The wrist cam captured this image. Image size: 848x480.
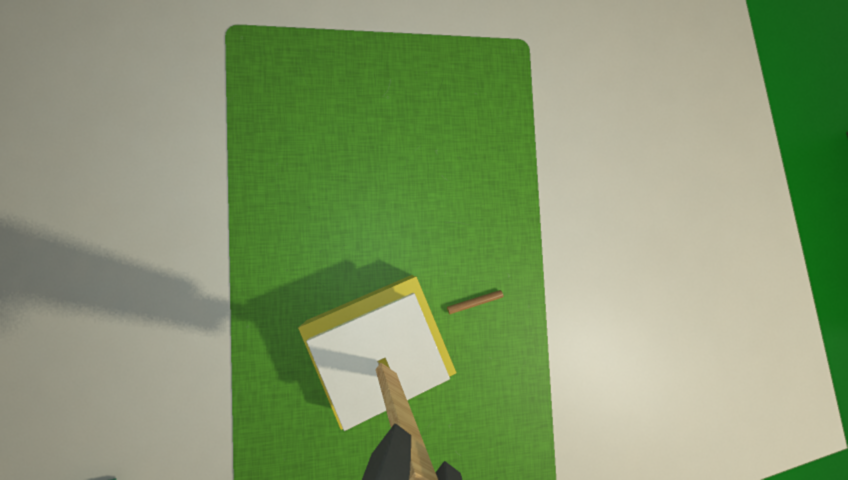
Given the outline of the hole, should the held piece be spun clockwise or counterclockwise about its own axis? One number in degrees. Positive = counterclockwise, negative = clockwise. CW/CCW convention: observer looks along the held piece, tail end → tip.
-30
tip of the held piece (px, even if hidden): (385, 370)
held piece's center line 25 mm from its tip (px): (392, 392)
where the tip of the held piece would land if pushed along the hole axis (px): (385, 370)
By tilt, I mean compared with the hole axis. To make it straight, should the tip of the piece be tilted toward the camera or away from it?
The tip should be tilted 10° away from the camera.
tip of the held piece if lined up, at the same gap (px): (385, 369)
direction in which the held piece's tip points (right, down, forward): [-0.27, -0.11, 0.96]
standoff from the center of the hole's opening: 1.5 mm
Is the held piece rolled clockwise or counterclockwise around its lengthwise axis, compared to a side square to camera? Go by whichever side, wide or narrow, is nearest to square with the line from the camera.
counterclockwise
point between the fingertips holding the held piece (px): (416, 464)
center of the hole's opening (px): (385, 368)
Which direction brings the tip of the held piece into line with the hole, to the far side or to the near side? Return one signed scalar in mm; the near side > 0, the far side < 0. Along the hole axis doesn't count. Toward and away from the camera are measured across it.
0.8
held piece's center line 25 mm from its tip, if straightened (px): (387, 385)
